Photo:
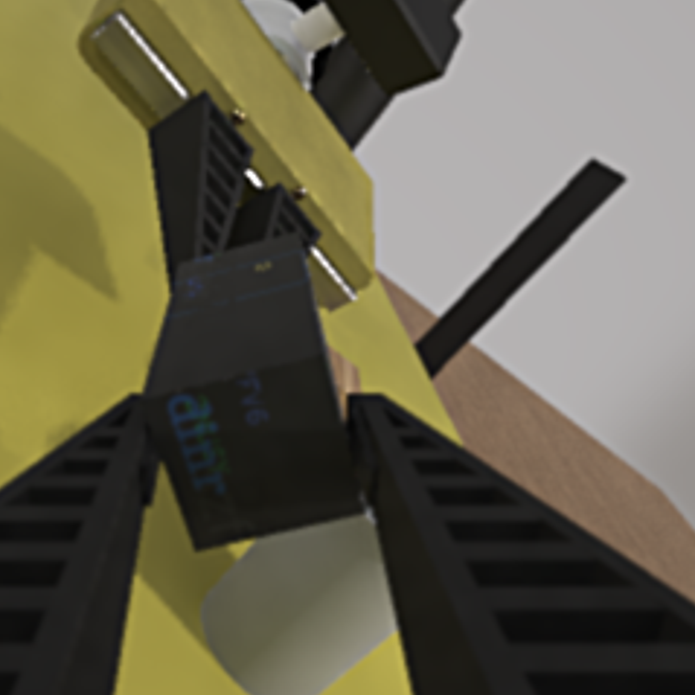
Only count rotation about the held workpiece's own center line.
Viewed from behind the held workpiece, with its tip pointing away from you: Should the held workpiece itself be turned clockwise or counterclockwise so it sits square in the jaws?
Clockwise

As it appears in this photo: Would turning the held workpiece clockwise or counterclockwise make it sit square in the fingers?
Clockwise

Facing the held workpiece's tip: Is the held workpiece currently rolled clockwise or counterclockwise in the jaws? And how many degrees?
Clockwise, 16°
